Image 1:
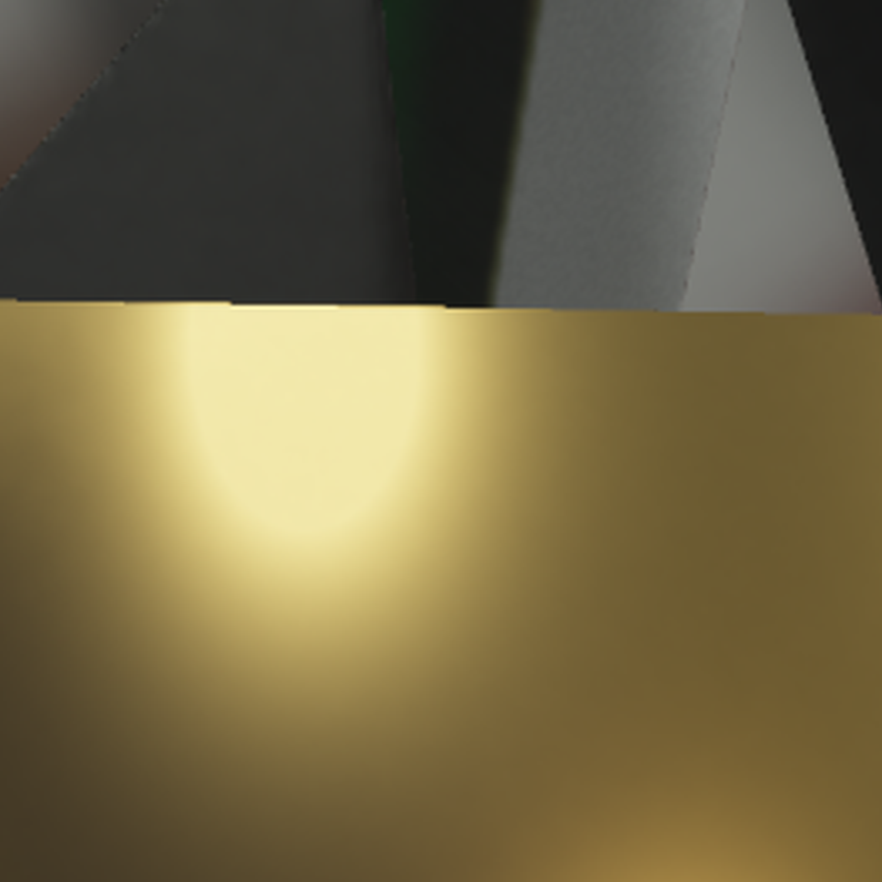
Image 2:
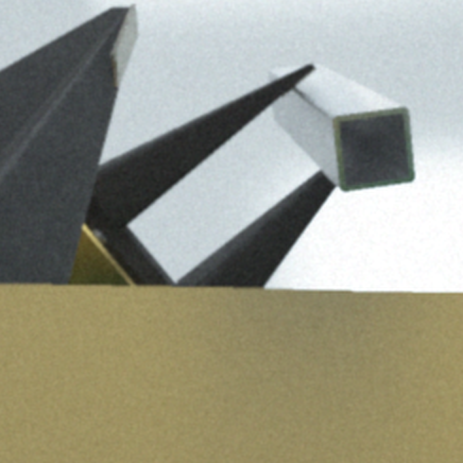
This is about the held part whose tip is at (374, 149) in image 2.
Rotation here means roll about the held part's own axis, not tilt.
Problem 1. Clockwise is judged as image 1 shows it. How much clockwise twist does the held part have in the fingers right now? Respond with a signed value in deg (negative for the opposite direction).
-32

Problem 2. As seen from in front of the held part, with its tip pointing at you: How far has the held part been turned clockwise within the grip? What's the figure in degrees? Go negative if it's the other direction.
32

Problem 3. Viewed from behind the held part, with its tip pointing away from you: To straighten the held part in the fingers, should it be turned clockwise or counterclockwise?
Clockwise
